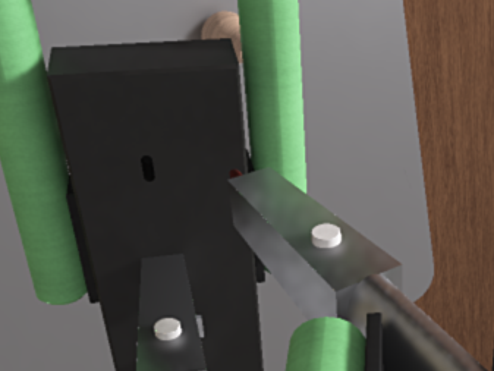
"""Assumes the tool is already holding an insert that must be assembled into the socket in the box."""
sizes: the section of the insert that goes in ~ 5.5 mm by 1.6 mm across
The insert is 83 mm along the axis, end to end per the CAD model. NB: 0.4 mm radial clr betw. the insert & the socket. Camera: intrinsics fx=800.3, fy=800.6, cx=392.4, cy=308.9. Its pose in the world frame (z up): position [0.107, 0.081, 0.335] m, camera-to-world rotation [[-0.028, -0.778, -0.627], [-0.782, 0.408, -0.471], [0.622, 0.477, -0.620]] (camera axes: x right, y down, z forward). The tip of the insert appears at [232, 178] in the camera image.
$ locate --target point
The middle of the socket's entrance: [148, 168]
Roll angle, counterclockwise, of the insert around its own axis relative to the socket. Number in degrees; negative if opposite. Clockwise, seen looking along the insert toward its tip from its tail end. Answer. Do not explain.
3

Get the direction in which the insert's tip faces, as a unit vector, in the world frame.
[0.04, -0.07, -1.00]

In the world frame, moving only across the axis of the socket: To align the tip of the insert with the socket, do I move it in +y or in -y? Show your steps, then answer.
Move right ≈ -16.9 mm, along [-0.05, -0.92, 0.39]
Move away from the camera ≈ 0.1 mm, along [-1.00, 0.05, -0.02]
y: -16.9 × -0.92 + 0.1 × 0.05 = 15.6 mm
=> +y

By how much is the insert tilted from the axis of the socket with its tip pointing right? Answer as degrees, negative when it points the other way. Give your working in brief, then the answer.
Tip at [232, 178]
50 mm back along its center line: [362, 305]
If it were straight, that would be at [267, 325]
The difference has a component of 98.9 px right
At about 6.02 px/mm, that's 98.9 / 6.02 = 16.4 mm
Its tail end leans asin(16.4 / 50) = 19° that way, so its tip points left
=> -19

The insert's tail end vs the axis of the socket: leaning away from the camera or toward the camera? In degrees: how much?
away, 1°

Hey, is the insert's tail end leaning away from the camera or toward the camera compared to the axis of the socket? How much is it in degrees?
away, 1°

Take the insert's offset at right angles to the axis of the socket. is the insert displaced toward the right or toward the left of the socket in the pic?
toward the right

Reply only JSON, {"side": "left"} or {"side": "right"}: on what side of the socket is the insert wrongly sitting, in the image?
{"side": "right"}
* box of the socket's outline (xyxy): [140, 155, 155, 181]
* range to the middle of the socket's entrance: 18.0 cm
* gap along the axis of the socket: 8.4 mm
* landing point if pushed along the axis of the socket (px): [228, 159]
